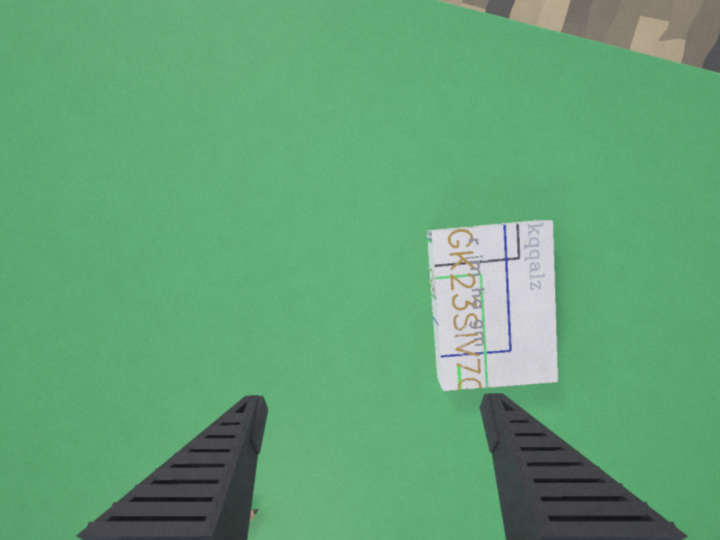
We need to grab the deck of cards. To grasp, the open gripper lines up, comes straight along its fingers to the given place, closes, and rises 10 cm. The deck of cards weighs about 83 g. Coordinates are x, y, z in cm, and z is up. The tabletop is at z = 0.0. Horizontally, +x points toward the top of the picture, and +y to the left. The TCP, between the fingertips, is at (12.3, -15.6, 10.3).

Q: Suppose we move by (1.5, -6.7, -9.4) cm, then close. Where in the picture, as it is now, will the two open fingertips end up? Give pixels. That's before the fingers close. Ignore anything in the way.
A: (425, 302) and (554, 300)

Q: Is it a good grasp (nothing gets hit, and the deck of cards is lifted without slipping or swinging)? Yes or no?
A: Yes

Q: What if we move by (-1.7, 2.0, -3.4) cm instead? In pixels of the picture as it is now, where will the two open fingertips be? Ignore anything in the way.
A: (241, 402) and (409, 400)

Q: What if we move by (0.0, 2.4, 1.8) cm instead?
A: (170, 428) and (415, 426)
